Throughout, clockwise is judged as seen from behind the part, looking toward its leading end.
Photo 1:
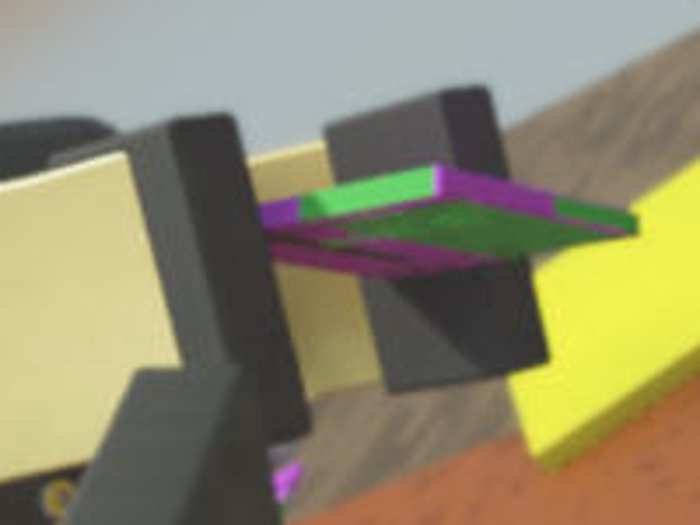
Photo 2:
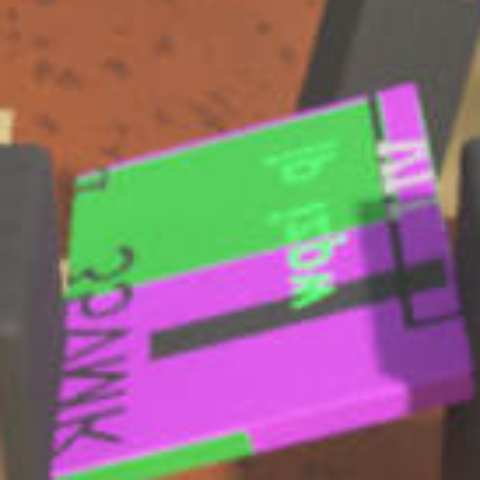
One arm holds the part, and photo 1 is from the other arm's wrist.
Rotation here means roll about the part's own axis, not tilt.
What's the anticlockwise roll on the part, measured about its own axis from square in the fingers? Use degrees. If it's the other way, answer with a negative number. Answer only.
16
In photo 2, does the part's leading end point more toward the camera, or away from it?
Away
